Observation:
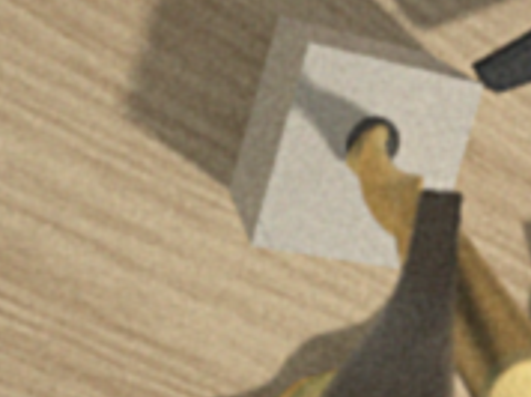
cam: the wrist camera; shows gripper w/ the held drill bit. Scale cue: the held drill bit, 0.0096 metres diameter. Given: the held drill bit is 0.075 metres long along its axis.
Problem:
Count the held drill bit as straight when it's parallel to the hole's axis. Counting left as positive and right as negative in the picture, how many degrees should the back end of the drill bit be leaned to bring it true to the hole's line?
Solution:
-3.4°
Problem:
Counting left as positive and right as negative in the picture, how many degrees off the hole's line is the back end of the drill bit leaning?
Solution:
3.4°
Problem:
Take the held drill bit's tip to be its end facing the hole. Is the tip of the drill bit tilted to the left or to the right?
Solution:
The tip is tilted to the right.
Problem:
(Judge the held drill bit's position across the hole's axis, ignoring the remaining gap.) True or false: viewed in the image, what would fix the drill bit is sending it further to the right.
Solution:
True
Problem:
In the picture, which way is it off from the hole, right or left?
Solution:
left
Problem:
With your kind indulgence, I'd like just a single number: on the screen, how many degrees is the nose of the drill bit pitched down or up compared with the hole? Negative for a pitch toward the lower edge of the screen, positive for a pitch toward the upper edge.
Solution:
+1.9°
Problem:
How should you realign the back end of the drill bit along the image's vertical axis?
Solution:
Tilt it up
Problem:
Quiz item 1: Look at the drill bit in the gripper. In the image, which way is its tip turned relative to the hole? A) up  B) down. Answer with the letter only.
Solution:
A
